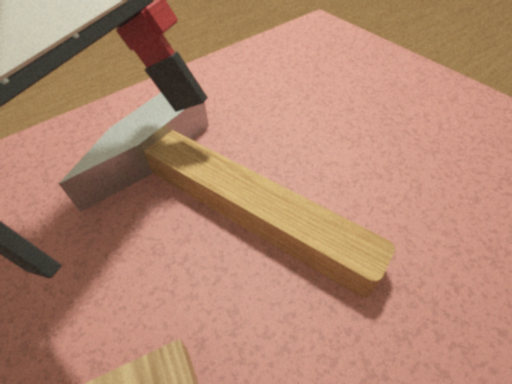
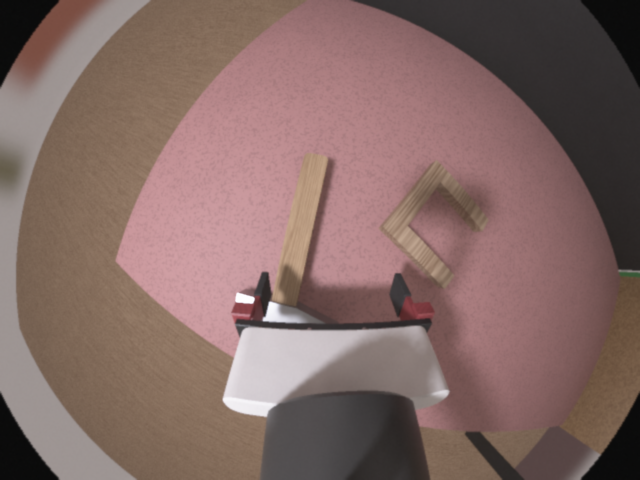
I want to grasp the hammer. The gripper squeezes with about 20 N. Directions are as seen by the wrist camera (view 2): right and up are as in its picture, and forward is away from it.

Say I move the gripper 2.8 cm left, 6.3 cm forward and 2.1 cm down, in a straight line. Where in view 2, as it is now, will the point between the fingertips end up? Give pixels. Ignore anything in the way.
[304, 291]

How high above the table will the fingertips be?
-1.7 cm

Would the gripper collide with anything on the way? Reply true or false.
true
